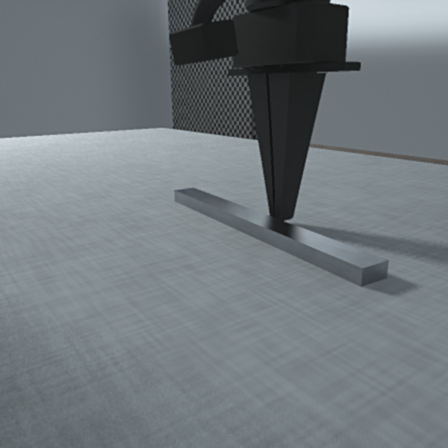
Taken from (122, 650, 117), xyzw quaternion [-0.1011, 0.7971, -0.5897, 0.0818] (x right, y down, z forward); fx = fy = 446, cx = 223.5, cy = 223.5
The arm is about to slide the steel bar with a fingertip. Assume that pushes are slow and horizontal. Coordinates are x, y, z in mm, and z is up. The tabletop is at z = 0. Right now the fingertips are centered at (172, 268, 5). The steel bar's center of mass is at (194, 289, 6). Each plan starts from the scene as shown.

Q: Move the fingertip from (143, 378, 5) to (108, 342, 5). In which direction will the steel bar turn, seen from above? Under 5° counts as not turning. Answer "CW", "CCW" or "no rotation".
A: CCW

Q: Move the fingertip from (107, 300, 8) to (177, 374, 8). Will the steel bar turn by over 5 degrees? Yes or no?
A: Yes

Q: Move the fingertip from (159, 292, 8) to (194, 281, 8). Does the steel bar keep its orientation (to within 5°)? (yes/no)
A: yes

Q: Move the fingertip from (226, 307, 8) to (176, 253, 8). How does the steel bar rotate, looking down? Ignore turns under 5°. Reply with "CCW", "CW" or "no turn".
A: CW

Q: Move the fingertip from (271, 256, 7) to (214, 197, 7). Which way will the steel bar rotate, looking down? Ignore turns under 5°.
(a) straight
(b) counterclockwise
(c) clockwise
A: c

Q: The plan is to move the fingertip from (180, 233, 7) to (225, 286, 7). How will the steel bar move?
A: It slides, and turns counterclockwise by about 15° (seen from above).

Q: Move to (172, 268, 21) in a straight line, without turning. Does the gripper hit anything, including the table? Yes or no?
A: No

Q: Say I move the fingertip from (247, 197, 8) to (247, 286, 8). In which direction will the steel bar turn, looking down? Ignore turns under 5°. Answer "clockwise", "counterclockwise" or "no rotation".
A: counterclockwise

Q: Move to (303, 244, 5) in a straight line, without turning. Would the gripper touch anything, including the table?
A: Yes

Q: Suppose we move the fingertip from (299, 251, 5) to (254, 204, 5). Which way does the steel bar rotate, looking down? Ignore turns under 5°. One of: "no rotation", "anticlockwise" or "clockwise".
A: clockwise

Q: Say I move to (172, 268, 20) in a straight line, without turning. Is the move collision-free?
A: Yes.
